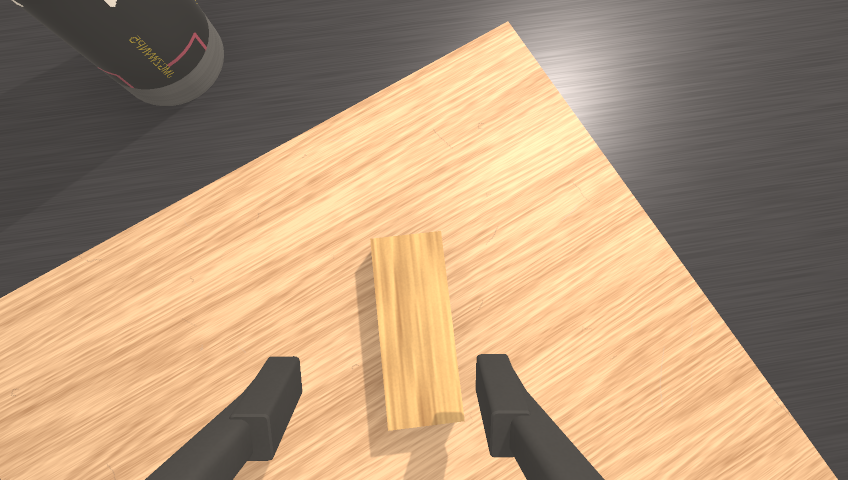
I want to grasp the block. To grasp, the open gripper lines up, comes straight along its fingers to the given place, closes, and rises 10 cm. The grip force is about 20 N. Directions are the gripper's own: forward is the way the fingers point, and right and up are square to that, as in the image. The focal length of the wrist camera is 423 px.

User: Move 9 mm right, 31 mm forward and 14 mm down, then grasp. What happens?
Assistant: It's held firmly, and lifts cleanly.

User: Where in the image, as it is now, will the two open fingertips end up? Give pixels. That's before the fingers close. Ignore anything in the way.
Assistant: (347, 361) and (486, 359)

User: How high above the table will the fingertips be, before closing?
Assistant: 9 mm

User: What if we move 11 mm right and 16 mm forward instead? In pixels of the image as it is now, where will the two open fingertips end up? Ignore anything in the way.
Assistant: (343, 349) and (499, 348)
